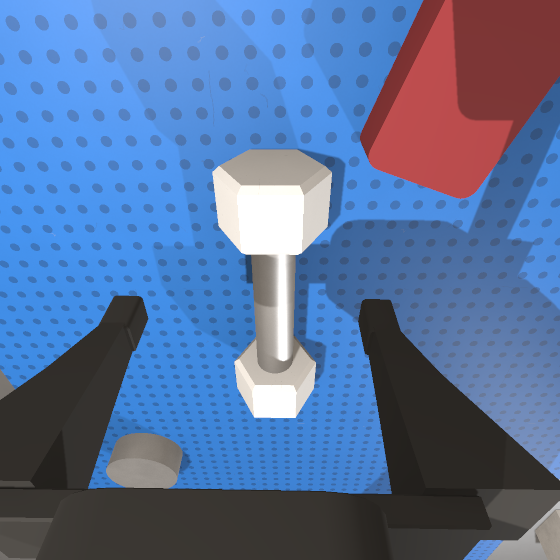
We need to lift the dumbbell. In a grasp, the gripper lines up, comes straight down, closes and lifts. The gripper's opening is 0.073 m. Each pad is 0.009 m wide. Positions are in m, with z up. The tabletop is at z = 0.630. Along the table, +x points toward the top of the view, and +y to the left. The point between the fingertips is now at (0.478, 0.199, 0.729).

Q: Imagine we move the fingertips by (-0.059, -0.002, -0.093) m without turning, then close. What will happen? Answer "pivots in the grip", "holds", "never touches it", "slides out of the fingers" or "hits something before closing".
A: holds
